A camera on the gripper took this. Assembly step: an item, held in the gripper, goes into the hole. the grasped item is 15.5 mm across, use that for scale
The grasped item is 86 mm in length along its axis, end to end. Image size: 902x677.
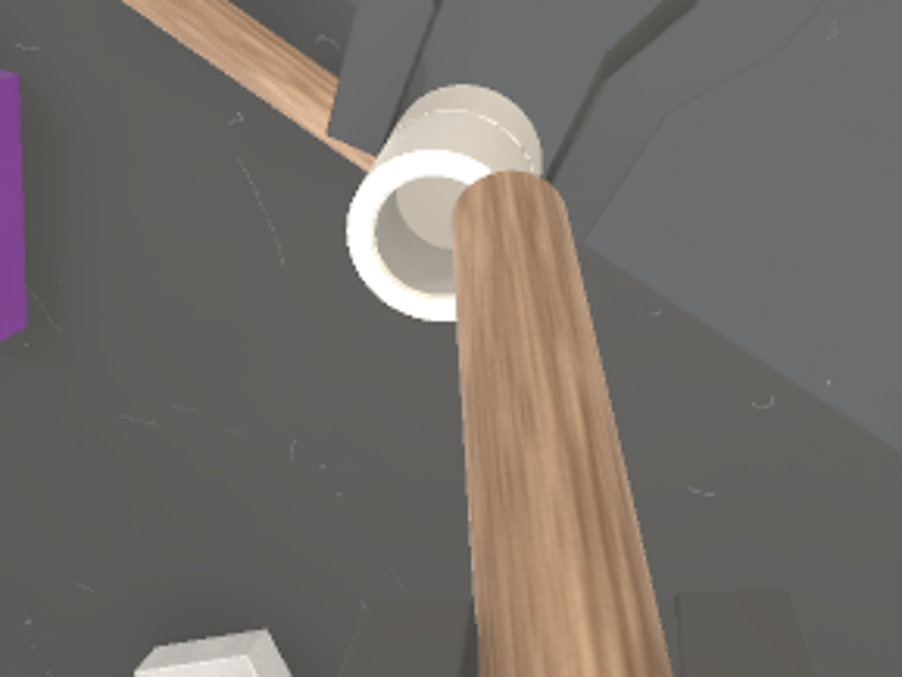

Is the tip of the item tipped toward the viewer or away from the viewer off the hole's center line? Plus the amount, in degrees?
6.3° toward

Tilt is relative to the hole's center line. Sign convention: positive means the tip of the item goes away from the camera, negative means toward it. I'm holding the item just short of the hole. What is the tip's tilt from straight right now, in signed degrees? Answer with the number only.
-6.3

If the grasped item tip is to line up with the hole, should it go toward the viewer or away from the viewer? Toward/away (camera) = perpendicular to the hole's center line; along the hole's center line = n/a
away

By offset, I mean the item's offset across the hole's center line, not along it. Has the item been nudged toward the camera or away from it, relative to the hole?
Toward it

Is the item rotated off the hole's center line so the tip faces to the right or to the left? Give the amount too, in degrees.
10.9° left

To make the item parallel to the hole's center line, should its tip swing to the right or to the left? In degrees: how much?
10.9° right

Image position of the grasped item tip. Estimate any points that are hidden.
(508, 216)

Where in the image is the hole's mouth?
(437, 238)

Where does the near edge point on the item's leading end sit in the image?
(521, 178)

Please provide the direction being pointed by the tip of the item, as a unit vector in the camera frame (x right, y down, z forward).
[-0.08, -0.60, 0.80]

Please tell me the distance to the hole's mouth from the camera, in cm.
16.0 cm

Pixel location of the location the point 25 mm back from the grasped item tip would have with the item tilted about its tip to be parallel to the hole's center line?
(490, 292)

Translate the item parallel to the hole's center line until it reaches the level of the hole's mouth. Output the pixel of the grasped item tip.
(510, 207)
